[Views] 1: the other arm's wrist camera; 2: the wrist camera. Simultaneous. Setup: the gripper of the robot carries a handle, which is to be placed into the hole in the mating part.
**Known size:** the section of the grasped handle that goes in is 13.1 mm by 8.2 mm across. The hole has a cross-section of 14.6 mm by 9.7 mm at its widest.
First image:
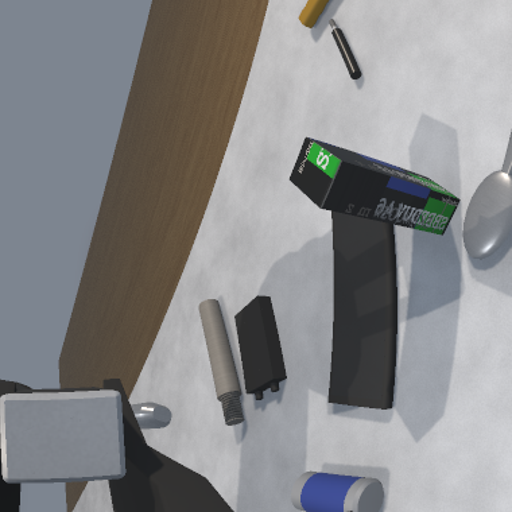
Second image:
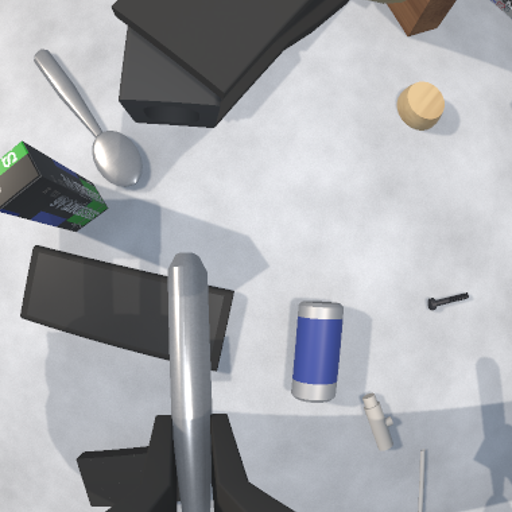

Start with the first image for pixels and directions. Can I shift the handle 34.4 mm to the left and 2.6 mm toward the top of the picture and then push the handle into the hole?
No. Tilt the handle's rear end 20 deg to the right and 6 deg toward the top of the picture, pivoting on its leading end. Turn it 22 deg clockwise, as seen from its rear end. Then make that move, and slide it straight in.
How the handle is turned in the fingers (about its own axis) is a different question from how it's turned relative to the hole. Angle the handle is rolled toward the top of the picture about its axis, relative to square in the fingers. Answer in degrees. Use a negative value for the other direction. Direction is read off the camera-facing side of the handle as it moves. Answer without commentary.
22
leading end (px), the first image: (162, 414)
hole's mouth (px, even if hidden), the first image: (61, 417)
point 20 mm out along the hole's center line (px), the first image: (60, 411)
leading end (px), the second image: (187, 255)
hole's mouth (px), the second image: (172, 115)
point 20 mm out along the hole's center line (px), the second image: (163, 227)
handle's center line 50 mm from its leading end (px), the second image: (193, 452)
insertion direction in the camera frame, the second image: [0.08, -1.00, -0.06]
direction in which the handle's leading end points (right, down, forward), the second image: [-0.04, -0.96, 0.28]
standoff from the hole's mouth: 29.0 mm
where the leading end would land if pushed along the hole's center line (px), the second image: (196, 142)
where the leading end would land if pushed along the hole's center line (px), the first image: (186, 421)
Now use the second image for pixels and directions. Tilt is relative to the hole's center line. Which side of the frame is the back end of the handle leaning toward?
Right
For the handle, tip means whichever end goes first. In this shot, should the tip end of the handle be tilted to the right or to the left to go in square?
It should be tilted to the right.
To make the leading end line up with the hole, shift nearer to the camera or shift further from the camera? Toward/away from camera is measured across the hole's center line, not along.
nearer
